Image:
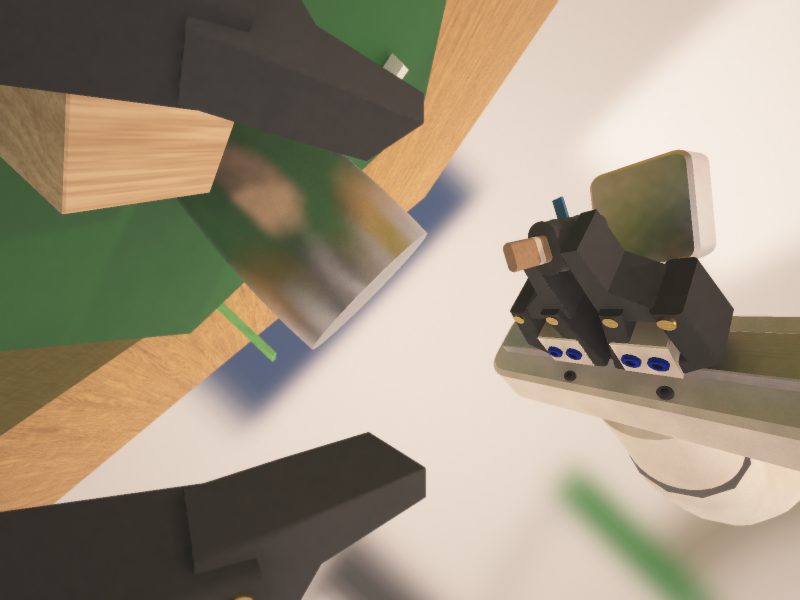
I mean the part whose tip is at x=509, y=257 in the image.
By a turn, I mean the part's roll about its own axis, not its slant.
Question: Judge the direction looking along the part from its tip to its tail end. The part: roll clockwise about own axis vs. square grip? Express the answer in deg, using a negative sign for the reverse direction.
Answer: -9
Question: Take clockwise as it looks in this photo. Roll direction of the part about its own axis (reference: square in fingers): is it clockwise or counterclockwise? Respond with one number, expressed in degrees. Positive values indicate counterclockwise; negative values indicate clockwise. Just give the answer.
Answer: 9
